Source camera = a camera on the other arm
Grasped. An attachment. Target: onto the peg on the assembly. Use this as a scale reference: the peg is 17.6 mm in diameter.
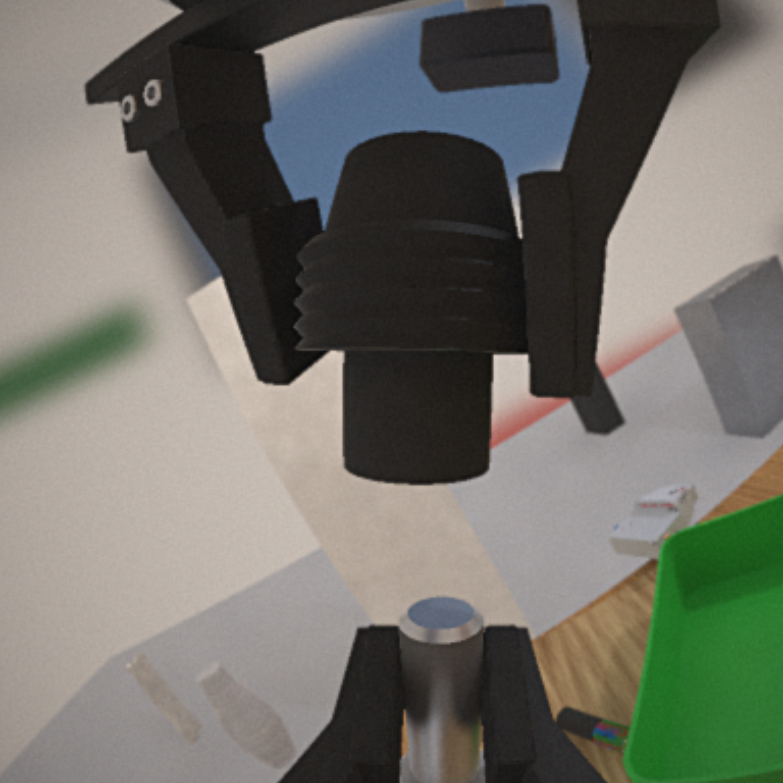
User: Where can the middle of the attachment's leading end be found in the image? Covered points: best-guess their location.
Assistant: (416, 465)
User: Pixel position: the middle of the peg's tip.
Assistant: (440, 612)
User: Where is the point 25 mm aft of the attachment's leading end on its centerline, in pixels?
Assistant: (418, 333)
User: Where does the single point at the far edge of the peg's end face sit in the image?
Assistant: (439, 596)
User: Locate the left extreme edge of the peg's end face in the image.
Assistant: (407, 612)
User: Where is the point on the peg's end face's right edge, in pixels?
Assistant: (473, 610)
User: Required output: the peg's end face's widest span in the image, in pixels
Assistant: 66
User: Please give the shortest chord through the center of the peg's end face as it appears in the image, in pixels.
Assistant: 33
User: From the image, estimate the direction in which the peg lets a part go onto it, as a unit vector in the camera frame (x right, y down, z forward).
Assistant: [0.02, 0.99, 0.10]
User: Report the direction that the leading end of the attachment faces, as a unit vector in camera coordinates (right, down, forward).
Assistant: [-0.02, 0.99, 0.12]
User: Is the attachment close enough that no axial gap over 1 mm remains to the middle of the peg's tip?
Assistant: No
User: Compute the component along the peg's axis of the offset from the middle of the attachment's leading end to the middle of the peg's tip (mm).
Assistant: 30.5
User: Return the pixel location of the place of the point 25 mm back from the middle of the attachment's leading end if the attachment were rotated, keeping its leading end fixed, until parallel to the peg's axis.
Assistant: (413, 333)
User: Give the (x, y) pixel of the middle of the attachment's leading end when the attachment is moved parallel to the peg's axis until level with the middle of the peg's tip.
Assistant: (421, 607)
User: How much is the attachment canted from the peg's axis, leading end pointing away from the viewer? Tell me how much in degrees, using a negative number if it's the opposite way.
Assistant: 1
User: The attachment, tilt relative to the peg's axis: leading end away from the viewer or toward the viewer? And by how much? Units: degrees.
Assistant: 1° away
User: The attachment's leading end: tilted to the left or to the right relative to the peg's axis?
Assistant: Left
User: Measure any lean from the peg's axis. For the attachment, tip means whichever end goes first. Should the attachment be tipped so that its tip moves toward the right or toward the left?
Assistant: Its tip should move toward the right.
